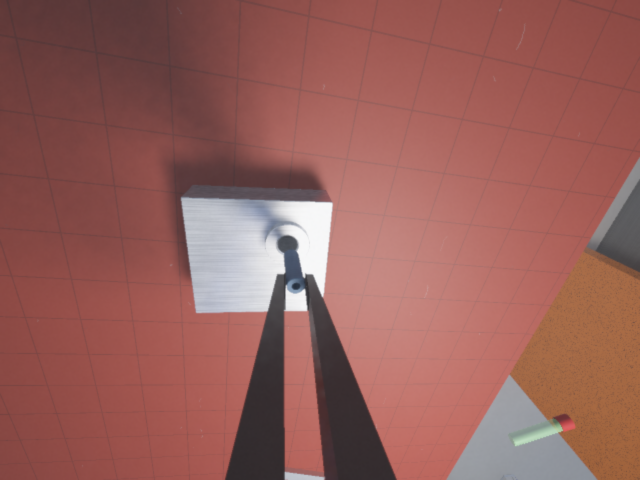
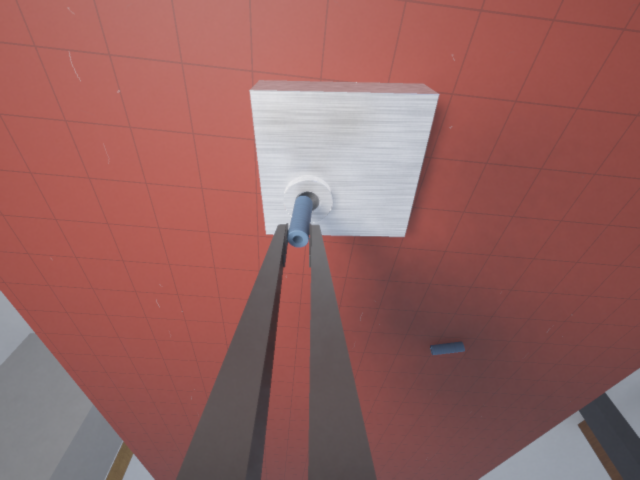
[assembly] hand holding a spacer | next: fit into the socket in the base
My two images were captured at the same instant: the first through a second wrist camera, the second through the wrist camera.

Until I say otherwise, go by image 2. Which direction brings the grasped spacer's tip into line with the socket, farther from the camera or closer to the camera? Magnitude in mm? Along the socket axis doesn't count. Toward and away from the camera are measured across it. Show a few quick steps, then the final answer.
Image 2: tip at (303, 203), socket at (308, 202)
Image 1: tip at (291, 256), socket at (287, 245)
Let g be the gap along the axis, d the offset away from image 2's camera, and s the offset to the right in image 2
s ≈ -2.2 mm
In image 2 it looks 0.8 mm out along the axis: 0.5 g + 0.86 d + 0.01 s = 0.8
In image 1 it looks 6.4 mm out along the axis: 0.45 g - 0.88 d - 0.15 s = 6.4
Solving: g = 7.2 mm, d = -3.2 mm
So: Farther, 3.2 mm
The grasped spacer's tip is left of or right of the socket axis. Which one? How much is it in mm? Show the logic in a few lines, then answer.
Tip at (303, 203), socket at (308, 202)
Gap along the axis ≈ 7.2 mm
Pushed straight in, it lands at (304, 196)
Its miss has a component of 4.3 px left
Scale that way ≈ 1.92 px/mm
Offset = 4.3 / 1.92 = 2.2 mm
So: Left, 2.2 mm
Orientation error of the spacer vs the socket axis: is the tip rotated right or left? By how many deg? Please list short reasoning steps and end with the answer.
Tip at (303, 203)
20 mm back along its center line: (299, 226)
If it were straight, that would be at (301, 226)
The difference has a component of 1.6 px left
At about 2.25 px/mm, that's 1.6 / 2.25 = 0.7 mm
Its rear end leans asin(0.7 / 20) = 2° that way, so its tip points right
So: Right, 2 degrees
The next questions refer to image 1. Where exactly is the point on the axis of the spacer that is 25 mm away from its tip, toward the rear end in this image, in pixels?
(295, 281)
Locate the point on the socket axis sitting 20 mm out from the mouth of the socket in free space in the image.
(288, 262)
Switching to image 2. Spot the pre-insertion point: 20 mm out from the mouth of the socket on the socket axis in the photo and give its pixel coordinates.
(306, 224)
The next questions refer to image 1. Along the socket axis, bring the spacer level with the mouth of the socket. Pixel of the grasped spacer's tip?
(290, 250)
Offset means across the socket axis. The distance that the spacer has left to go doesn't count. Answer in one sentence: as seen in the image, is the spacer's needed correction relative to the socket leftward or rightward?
Its needed correction is leftward.
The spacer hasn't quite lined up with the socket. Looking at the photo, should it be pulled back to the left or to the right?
It should be pulled back to the left.
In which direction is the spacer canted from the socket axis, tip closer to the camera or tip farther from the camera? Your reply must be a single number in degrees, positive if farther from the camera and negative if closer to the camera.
0
